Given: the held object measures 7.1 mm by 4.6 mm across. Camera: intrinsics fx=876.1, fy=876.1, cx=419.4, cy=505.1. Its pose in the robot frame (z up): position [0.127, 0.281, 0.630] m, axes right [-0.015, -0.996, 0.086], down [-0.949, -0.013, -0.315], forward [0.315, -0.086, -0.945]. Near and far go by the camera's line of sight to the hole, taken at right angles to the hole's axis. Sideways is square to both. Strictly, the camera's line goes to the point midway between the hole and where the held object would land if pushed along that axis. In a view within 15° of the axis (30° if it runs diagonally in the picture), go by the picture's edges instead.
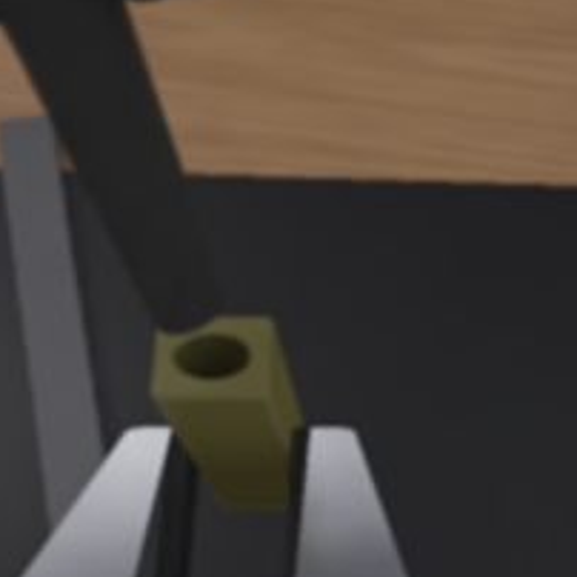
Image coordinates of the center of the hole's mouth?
[211, 355]
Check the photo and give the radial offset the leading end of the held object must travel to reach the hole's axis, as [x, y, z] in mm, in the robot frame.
[-0.1, -0.1, 0.0]
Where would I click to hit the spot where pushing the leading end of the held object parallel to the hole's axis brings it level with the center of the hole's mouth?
[211, 354]
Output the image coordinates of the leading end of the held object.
[190, 309]
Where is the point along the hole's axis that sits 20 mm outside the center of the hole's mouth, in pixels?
[154, 229]
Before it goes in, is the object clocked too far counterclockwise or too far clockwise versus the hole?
counterclockwise
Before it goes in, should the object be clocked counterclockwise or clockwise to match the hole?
clockwise
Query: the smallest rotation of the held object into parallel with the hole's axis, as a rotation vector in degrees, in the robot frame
[-1, 0, 0]
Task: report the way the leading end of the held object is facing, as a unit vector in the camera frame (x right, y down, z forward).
[-0.02, 0.33, 0.94]
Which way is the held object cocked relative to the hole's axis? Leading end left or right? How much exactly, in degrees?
left, 1°
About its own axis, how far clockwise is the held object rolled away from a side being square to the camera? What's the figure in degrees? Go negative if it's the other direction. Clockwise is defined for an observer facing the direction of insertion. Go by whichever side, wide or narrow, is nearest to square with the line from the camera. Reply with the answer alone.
-8
